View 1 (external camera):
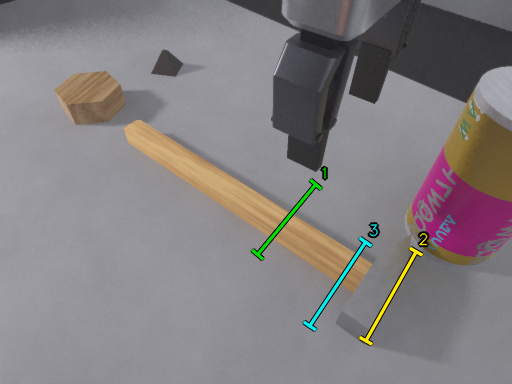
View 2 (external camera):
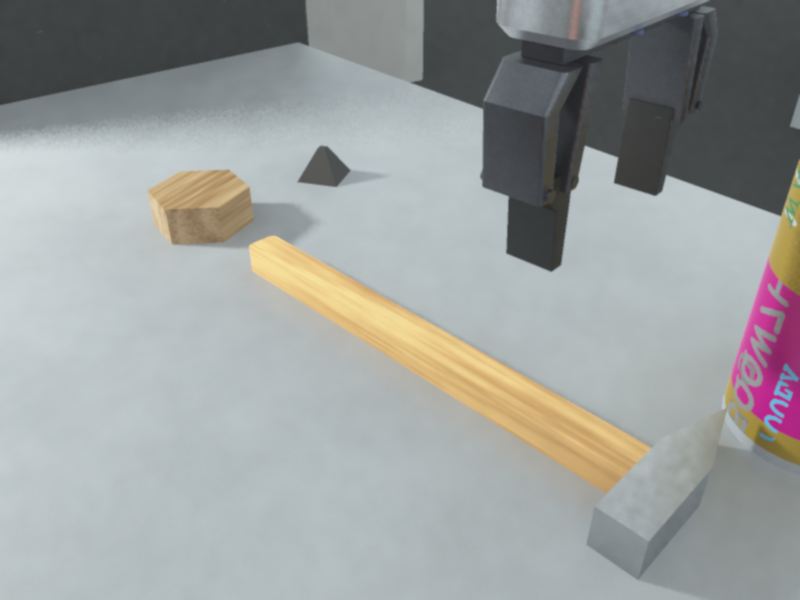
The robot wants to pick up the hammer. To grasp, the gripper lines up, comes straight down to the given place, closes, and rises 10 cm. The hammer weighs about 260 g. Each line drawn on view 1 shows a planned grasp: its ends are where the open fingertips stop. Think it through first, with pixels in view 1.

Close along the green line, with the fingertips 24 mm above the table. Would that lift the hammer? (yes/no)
Open fingertips: (257, 254) and (315, 184)
Way in: clear.
Between the pads: nothing. They close 8 mm short of it.
Answer: no
